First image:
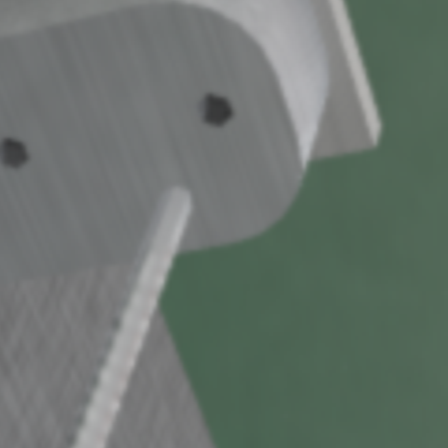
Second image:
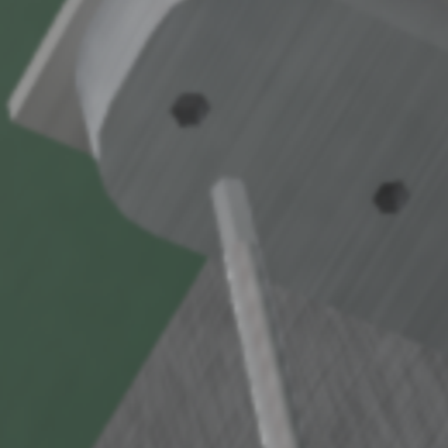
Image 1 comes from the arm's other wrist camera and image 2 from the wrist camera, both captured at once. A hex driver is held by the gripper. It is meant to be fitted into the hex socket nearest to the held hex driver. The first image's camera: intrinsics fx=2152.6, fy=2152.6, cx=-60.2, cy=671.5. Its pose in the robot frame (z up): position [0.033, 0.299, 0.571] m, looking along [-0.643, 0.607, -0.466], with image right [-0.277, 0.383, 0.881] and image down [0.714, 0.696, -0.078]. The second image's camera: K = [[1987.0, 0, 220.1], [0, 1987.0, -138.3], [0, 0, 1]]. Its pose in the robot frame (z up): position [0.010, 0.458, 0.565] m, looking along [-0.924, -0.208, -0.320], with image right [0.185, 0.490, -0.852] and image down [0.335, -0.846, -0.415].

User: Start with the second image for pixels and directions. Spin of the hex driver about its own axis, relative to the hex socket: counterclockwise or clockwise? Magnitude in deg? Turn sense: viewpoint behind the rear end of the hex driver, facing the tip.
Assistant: Can't tell exactly from this view: probably between 23° clockwise and 5° counterclockwise. I'd look again from closer, or from another side.
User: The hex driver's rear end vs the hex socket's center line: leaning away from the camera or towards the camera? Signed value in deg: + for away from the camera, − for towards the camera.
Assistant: 1
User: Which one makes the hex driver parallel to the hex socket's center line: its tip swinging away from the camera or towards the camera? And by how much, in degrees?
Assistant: away, 1°
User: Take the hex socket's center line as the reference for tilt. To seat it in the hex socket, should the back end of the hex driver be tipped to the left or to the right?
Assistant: right
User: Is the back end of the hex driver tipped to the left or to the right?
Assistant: left
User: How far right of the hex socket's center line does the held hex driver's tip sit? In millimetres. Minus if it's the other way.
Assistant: 0.6
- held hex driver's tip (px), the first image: [177, 198]
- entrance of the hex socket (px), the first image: [214, 110]
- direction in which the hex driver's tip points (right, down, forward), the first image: [0.27, -0.66, 0.70]
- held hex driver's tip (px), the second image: [228, 190]
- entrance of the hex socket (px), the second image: [190, 109]
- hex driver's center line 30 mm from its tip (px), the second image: [278, 414]
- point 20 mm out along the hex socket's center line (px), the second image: [232, 218]
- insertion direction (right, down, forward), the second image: [-0.18, -0.33, 0.92]
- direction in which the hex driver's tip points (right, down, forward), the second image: [-0.11, -0.38, 0.92]
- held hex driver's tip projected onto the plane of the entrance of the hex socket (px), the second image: [197, 111]
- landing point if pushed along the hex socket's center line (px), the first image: [208, 112]
